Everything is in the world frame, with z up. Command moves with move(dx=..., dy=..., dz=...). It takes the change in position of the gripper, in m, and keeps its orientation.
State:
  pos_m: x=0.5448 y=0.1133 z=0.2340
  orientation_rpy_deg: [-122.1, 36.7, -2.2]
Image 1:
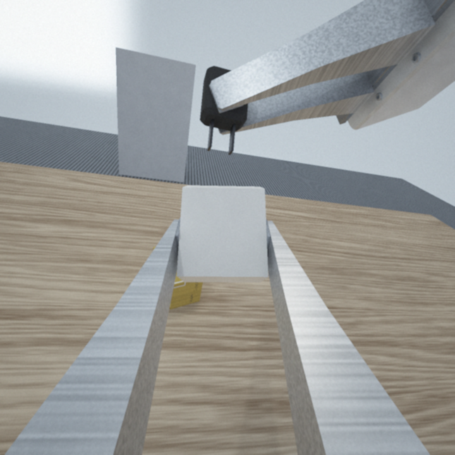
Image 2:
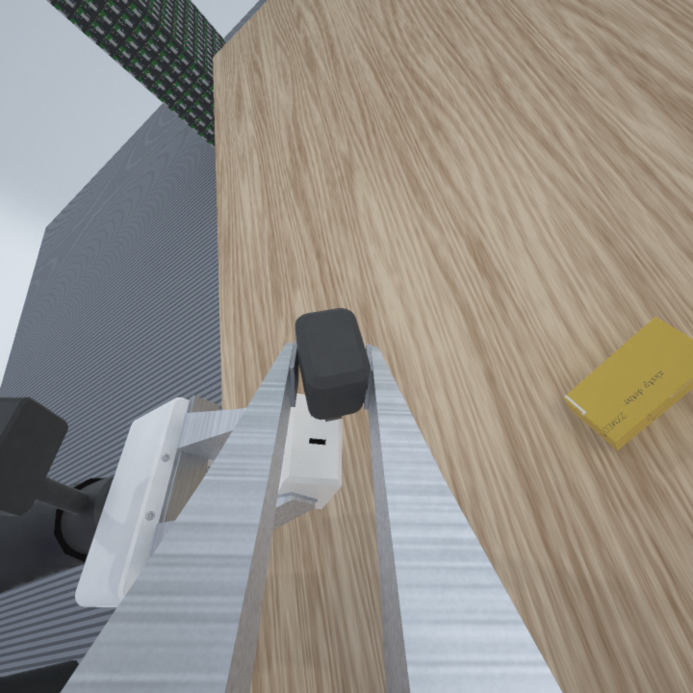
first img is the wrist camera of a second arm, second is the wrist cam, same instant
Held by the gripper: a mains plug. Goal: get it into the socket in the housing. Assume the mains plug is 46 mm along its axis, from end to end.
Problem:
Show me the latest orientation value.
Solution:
[-122.1, 36.7, -2.2]
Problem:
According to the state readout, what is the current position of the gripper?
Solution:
x=0.5448 y=0.1133 z=0.2340
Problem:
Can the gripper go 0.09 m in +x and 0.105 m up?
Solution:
move(dx=0.0900, dy=0.0000, dz=0.1050)
